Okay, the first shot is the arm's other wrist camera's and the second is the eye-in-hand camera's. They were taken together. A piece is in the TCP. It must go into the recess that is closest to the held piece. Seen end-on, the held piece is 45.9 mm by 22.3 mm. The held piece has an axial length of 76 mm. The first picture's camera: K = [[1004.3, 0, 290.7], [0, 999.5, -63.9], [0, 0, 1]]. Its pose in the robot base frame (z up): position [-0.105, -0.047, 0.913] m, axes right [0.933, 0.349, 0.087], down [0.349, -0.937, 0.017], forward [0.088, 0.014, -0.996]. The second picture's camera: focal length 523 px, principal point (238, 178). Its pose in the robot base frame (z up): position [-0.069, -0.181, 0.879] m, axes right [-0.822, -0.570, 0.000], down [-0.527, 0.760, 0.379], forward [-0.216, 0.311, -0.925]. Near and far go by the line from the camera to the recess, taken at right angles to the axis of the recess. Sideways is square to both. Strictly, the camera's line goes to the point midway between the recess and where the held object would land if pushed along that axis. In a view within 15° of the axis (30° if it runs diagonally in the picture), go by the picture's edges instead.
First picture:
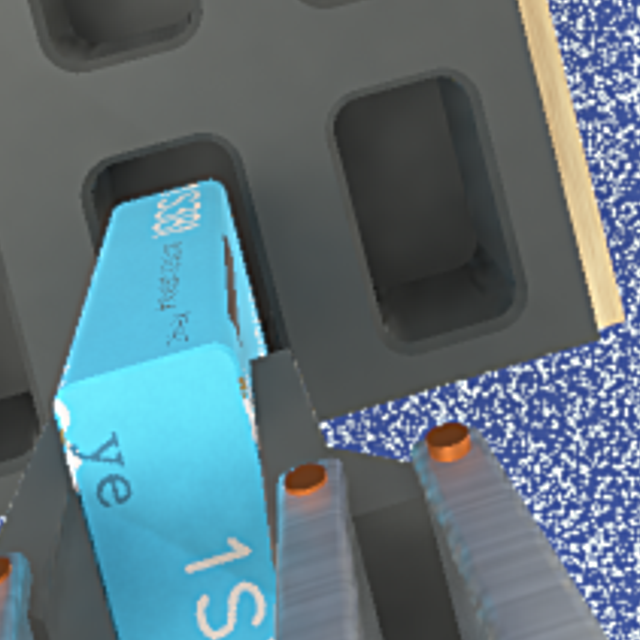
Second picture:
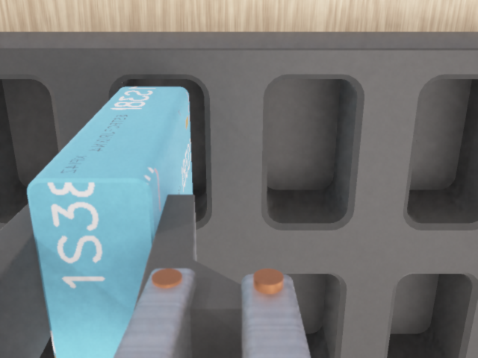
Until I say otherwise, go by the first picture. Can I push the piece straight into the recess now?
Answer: Not yet. Move the piece 2 mm toward the viewer. Then push it straight in.
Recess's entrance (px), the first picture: (188, 279)
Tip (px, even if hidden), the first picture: (194, 303)
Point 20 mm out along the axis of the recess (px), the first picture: (186, 318)
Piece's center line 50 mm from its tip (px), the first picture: (191, 434)
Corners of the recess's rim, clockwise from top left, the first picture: (83, 173), (226, 134), (290, 383), (149, 423)
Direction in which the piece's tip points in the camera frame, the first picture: [-0.09, -0.02, 1.00]
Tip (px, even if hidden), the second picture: (157, 155)
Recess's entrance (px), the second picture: (162, 157)
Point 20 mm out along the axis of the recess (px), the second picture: (153, 179)
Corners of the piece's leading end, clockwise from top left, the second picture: (119, 88), (186, 88), (191, 216), (130, 216)
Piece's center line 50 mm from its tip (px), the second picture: (127, 226)
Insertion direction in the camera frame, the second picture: [0.00, -0.38, 0.93]
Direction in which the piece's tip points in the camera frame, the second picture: [0.00, -0.38, 0.93]
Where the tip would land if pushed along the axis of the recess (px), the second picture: (160, 149)
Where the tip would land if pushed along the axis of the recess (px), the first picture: (194, 291)
